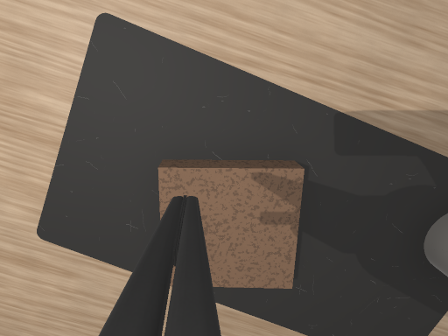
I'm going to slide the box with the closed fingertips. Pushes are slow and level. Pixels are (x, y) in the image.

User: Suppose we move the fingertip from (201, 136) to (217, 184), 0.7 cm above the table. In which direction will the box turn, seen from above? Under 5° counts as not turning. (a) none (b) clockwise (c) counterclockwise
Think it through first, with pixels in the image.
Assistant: In the image, it goes mostly down.
The center of mass is at (227, 224).
The push's line passes through the center of mass.
Pushing down, through the center of mass, slides it with almost no turn.
Answer: a
